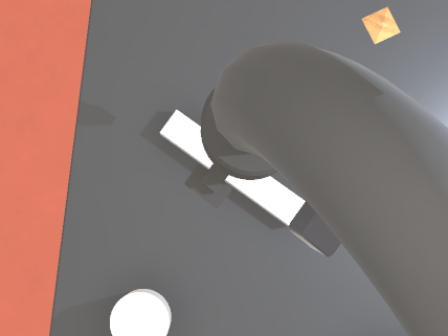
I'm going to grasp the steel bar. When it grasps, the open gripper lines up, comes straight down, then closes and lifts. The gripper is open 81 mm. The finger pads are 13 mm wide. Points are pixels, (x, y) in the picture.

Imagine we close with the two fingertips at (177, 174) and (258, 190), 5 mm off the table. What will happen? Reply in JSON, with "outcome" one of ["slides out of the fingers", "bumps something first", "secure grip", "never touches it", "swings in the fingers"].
{"outcome": "bumps something first"}
